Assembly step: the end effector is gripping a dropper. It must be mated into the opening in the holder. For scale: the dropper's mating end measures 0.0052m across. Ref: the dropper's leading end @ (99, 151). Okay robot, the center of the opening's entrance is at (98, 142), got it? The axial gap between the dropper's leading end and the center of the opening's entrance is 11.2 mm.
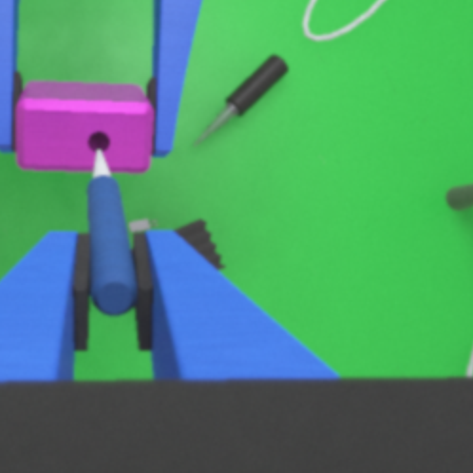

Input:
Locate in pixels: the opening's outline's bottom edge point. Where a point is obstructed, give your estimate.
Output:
(99, 153)
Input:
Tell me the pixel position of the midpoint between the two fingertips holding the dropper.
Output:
(111, 260)
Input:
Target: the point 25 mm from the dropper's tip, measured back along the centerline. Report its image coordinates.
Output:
(101, 178)
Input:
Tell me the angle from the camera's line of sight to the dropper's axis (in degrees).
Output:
14
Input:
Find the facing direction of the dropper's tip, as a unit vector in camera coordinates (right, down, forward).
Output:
[-0.04, -0.33, 0.94]
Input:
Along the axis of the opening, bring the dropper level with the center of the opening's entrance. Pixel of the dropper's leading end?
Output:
(97, 141)
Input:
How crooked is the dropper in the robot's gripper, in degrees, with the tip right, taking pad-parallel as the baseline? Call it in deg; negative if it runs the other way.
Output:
-2
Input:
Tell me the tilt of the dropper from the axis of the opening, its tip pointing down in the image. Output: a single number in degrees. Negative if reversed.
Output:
0
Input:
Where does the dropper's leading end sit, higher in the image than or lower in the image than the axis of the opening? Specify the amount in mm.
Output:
0 mm
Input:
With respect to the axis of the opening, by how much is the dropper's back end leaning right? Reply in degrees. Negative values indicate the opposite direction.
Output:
0
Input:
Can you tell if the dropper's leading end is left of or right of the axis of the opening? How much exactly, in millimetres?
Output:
0 mm
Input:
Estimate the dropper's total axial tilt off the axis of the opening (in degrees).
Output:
0
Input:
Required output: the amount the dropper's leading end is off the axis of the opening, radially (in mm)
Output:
0
